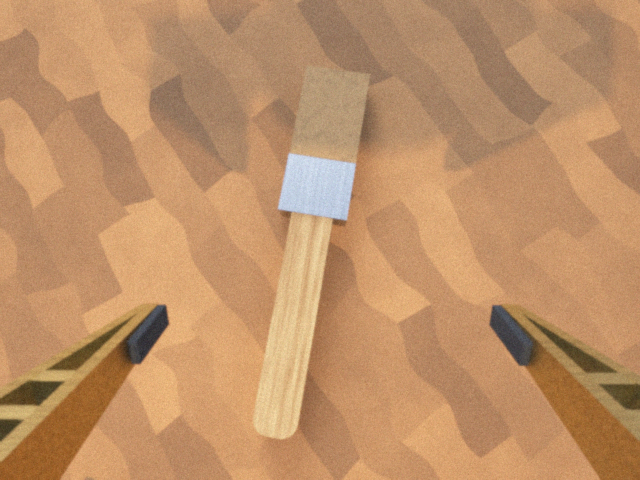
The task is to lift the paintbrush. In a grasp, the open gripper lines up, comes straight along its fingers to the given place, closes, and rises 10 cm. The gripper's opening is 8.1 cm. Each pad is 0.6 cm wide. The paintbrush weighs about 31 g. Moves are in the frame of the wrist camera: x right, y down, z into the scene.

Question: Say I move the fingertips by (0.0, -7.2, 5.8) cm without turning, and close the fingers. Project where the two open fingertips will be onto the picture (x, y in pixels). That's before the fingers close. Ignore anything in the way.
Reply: (224, 109) and (425, 107)

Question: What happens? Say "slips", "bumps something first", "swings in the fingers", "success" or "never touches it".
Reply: never touches it
